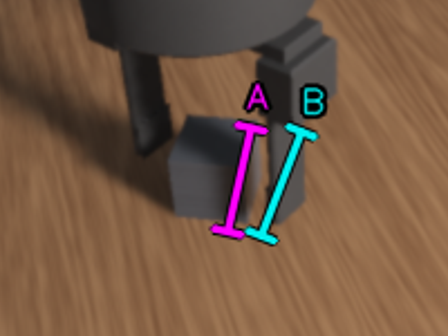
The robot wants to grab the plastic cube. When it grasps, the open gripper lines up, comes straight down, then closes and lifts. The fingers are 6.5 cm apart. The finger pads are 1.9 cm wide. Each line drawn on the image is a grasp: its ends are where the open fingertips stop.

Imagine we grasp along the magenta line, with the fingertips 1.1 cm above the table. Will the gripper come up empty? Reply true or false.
false
